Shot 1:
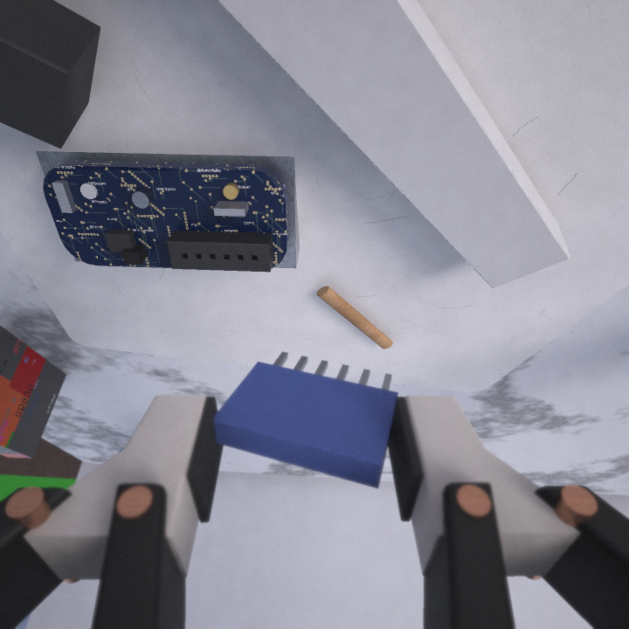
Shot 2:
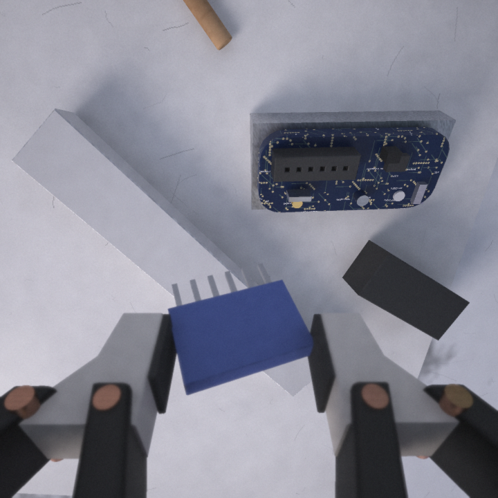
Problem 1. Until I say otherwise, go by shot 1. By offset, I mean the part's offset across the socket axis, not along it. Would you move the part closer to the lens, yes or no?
No

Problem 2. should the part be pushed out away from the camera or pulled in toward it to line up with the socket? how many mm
pushed out away from the camera, 14.9 mm

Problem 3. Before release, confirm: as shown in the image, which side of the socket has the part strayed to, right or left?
Right

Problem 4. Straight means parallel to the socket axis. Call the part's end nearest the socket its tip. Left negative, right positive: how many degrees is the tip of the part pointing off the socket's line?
17°

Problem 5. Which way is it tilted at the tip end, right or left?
right

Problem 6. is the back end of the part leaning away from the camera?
no
